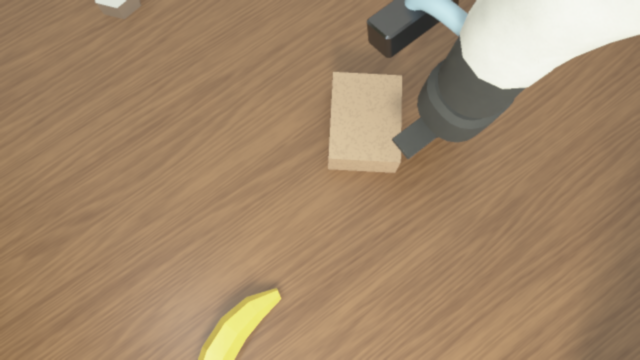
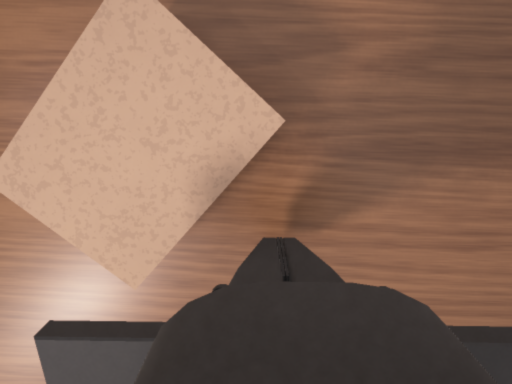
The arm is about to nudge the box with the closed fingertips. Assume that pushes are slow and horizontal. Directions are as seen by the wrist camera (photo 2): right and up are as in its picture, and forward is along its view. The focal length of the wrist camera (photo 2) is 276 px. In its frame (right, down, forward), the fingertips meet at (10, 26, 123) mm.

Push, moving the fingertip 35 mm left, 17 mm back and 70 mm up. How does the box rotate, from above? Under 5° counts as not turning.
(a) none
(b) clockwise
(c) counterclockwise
c

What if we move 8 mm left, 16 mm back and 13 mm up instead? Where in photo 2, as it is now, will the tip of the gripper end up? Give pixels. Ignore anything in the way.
(261, 226)
